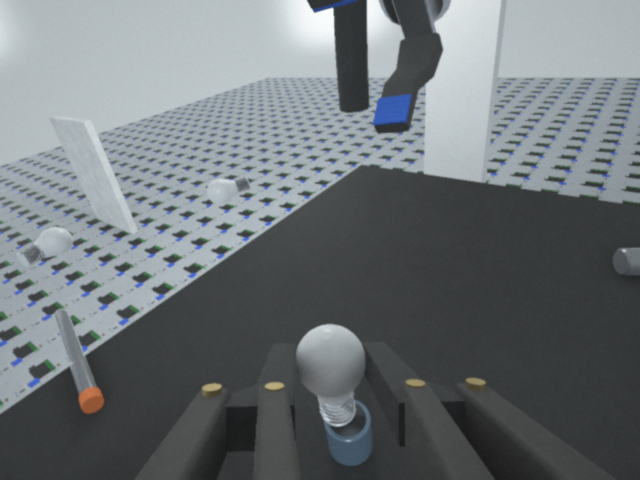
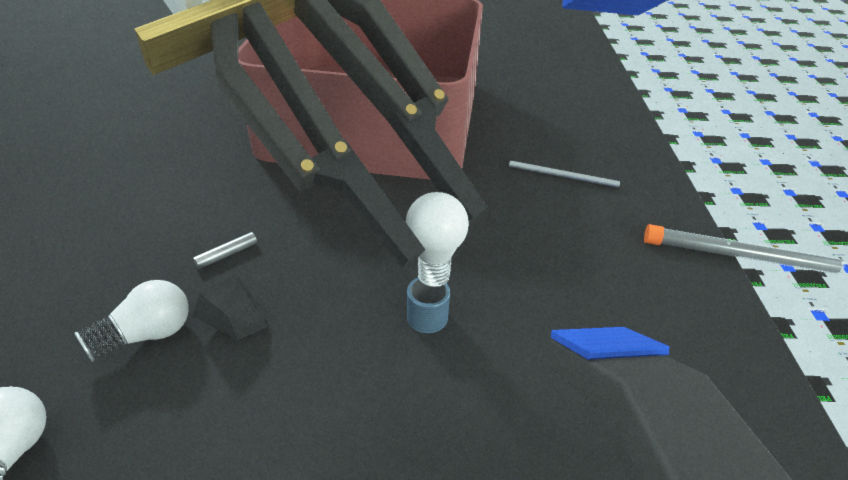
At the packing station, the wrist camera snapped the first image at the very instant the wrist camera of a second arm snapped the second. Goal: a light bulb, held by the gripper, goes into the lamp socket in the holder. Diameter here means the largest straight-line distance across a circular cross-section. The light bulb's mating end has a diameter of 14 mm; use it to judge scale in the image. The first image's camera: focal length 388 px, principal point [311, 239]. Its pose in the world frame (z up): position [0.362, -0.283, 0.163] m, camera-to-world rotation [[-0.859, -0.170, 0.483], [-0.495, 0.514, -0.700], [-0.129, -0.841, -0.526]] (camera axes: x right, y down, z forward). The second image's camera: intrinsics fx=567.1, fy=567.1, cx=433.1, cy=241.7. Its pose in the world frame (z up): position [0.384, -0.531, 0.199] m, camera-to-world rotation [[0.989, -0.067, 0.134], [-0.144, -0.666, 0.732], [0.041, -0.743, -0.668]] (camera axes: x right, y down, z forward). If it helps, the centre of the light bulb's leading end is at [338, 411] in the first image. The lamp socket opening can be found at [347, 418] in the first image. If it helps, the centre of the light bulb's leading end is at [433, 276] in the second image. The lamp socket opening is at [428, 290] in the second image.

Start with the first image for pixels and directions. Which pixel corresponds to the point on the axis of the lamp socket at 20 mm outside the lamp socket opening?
[342, 386]
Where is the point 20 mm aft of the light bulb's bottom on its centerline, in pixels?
[333, 378]
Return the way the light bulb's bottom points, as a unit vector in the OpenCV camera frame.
[0.13, 0.84, 0.53]
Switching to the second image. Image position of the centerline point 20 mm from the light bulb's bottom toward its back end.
[435, 241]
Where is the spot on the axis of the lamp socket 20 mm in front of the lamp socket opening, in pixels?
[430, 257]
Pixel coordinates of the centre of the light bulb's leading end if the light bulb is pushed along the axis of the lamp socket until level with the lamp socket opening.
[433, 286]
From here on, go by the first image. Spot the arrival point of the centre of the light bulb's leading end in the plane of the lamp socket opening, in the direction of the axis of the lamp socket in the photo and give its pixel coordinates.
[339, 420]
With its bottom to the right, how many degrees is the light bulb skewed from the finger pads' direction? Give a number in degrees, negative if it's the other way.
+8
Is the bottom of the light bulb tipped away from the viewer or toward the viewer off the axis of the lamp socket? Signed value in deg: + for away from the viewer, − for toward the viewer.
0
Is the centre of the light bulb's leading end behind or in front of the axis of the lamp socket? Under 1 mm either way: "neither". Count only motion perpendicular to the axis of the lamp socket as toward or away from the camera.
neither
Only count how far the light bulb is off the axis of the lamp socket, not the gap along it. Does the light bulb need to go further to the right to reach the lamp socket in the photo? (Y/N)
Y
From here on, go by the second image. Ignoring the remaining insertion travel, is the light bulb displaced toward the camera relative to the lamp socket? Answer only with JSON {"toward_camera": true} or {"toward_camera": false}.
{"toward_camera": false}
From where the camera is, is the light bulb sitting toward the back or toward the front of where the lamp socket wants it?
back
